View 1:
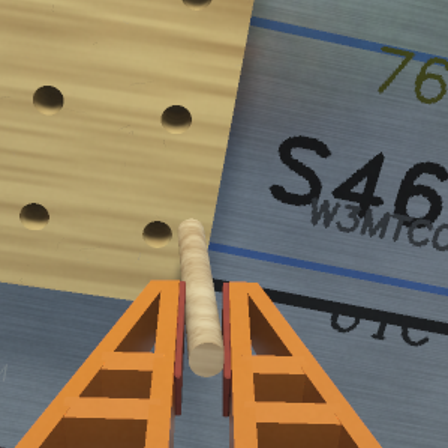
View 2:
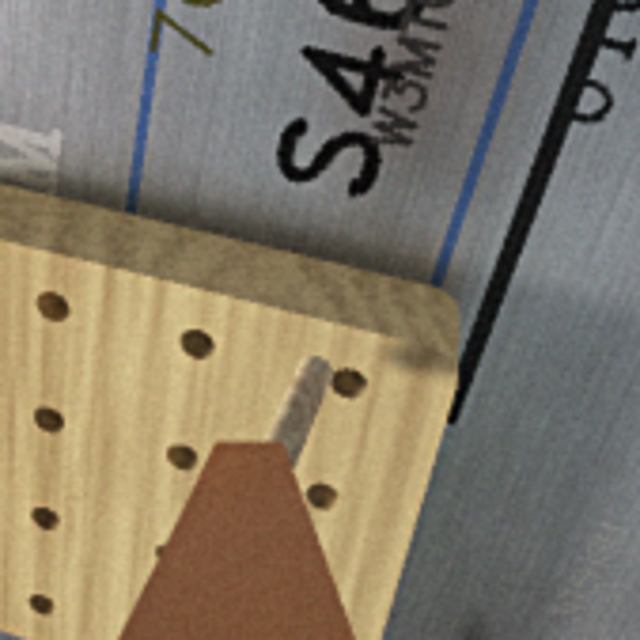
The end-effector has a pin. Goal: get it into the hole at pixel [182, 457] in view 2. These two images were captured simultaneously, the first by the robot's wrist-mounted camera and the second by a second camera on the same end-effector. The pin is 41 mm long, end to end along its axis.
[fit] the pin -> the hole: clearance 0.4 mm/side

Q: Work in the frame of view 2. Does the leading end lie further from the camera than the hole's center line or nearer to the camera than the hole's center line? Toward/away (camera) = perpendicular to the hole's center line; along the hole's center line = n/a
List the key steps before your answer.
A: View 2: leading end at [316, 370], hole at [182, 457]
View 1: leading end at [190, 231], hole at [48, 100]
Let g be the gap along the axis, d the offset away from view 2's camera, and s the offset to the right in view 2
s ≈ 15.7 mm
In view 2 it looks -19.0 mm out along the axis: 0.73 g + 0.68 d - 0.04 s = -19.0
In view 1 it looks 36.3 mm across the axis (right is positive): -0.97 d + 0.25 s = 36.3
Solving: g = 5.9 mm, d = -33.4 mm
So: Nearer

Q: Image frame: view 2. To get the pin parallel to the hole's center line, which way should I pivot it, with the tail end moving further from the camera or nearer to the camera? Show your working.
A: Leading end at [316, 370]
10 mm back along its center line: [298, 410]
If it were straight, that would be at [304, 415]
The difference has a component of 1.7 px nearer to the camera
At about 5.48 px/mm, that's 1.7 / 5.48 = 0.3 mm
Its tail end leans asin(0.3 / 10) = 2° that way, so its leading end points further from the camera
So: Further

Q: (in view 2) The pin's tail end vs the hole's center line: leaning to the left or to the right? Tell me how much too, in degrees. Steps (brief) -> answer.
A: Leading end at [316, 370]
10 mm back along its center line: [298, 410]
If it were straight, that would be at [304, 415]
The difference has a component of 7.3 px to the left
At about 7.22 px/mm, that's 7.3 / 7.22 = 1.0 mm
Its tail end leans asin(1.0 / 10) = 6° that way, so its leading end points to the right
So: Left, 6 degrees
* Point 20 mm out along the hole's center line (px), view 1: [24, 140]
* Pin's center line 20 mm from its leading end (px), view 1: [197, 283]
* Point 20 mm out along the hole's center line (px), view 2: [144, 549]
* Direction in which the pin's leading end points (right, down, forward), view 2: [0.32, -0.35, 0.88]
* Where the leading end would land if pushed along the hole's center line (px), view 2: [323, 345]
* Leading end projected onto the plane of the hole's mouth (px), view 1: [190, 215]
